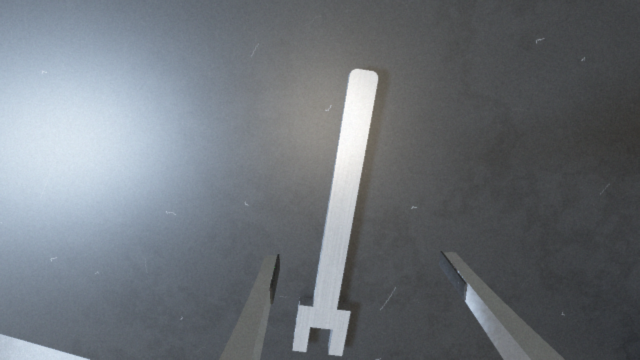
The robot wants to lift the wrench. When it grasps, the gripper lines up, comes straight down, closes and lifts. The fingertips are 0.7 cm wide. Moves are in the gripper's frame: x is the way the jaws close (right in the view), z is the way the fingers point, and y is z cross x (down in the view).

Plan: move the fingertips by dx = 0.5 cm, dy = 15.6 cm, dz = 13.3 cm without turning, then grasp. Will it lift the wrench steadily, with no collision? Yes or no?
No

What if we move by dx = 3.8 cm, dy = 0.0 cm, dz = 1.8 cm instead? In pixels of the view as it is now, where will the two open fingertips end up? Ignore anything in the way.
(363, 241) and (505, 238)

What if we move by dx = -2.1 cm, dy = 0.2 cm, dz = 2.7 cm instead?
(244, 239) and (379, 236)

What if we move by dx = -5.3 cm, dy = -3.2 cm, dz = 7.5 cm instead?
(202, 154) and (313, 152)

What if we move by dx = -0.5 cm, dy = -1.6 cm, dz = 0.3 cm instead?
(267, 224) and (427, 221)
